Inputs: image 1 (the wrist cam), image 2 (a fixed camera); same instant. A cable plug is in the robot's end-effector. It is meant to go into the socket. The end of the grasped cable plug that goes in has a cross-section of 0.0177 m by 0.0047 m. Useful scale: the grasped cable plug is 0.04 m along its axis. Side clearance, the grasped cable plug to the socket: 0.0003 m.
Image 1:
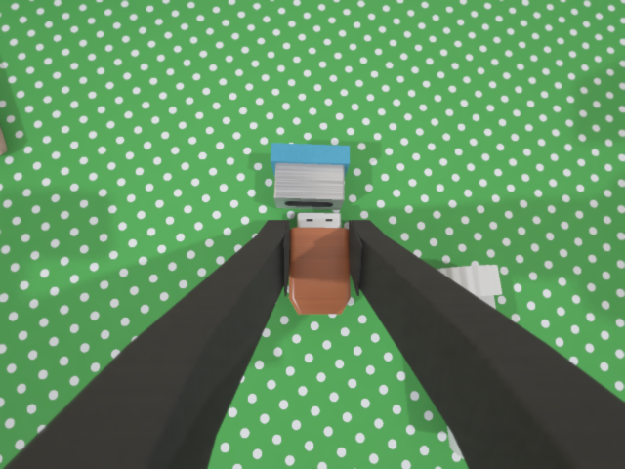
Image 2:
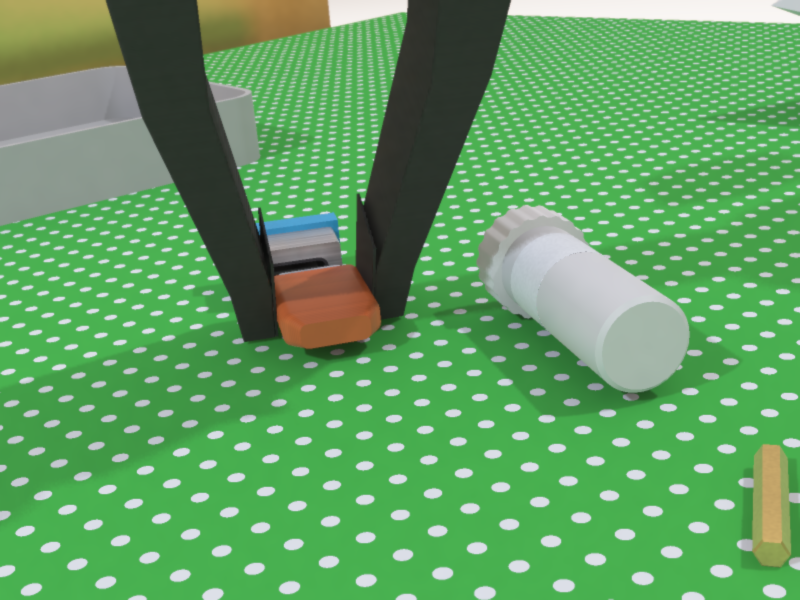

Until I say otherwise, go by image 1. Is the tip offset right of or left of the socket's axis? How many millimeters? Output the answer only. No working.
Right, 4.3 mm
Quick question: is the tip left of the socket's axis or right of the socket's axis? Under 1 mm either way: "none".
Right
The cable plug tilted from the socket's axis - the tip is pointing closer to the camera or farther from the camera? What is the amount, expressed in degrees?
Closer, 0.7 degrees
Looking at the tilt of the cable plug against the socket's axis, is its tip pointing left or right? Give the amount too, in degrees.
Left, 1.5 degrees
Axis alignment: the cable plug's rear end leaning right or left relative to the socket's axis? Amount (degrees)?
Right, 1.5 degrees
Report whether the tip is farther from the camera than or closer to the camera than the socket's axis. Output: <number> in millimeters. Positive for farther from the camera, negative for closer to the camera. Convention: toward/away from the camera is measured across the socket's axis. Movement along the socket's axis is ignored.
0.4
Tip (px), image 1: [319, 214]
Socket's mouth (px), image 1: [308, 204]
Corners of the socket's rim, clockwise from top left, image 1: [286, 201], [331, 203], [330, 206], [286, 205]
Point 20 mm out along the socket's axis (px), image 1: [307, 252]
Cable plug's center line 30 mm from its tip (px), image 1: [319, 288]
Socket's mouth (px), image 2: [292, 273]
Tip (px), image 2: [310, 276]
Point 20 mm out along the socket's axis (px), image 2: [301, 298]
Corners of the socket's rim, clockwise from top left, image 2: [257, 269], [325, 259], [327, 277], [260, 287]
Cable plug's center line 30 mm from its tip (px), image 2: [329, 317]
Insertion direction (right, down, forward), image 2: [-0.20, -0.34, 0.92]
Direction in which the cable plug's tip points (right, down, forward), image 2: [-0.23, -0.34, 0.91]
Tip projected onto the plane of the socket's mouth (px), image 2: [308, 272]
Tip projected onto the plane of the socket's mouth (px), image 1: [319, 204]
